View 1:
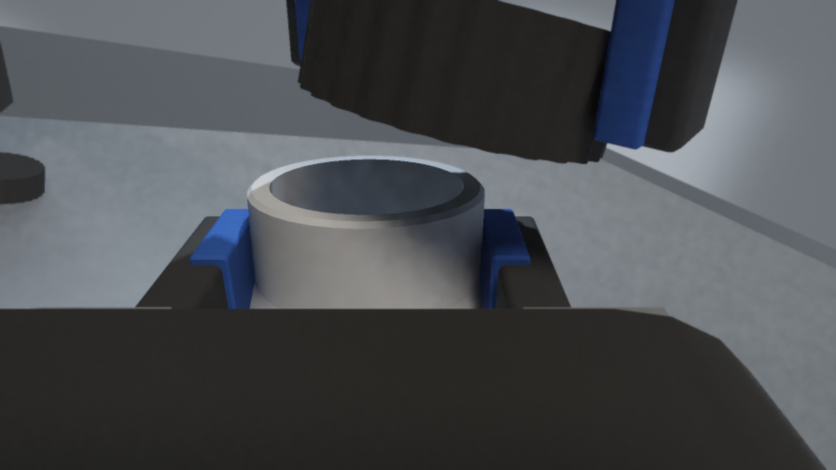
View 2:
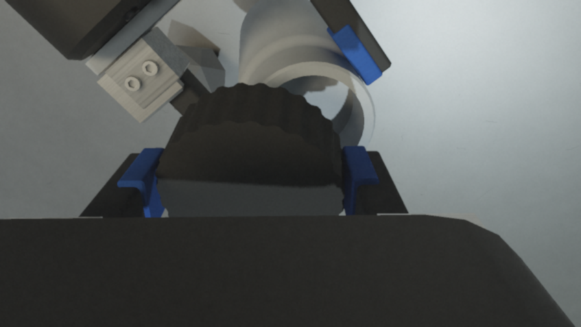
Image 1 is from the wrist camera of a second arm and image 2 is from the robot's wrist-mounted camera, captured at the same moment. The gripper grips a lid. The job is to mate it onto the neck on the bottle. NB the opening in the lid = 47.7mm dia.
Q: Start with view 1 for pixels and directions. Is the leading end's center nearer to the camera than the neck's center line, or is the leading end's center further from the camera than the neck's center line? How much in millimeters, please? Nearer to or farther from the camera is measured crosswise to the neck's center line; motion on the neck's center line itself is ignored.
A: 10.3 mm nearer
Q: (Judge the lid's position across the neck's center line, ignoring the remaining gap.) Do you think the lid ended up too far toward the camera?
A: Yes
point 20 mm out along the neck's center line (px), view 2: (319, 158)
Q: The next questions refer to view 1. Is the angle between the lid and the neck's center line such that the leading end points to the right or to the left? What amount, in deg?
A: 12° left
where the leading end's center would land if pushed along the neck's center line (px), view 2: (256, 134)
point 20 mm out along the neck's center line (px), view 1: (365, 77)
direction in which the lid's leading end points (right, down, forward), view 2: [0.07, -0.65, 0.76]
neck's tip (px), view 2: (310, 128)
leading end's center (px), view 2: (258, 157)
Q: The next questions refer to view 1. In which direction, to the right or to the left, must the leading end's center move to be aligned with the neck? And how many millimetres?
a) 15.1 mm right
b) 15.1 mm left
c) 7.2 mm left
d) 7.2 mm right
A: b
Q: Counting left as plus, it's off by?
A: -15.1 mm
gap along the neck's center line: 15.2 mm
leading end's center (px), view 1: (451, 114)
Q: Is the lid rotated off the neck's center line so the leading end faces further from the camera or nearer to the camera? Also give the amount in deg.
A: 1° nearer
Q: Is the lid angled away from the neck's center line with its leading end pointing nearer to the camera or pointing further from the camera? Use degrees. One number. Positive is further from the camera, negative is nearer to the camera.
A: -1
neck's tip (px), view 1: (367, 182)
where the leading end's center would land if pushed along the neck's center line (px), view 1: (448, 199)
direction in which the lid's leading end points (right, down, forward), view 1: [-0.23, 0.91, 0.34]
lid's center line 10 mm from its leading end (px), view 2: (253, 179)
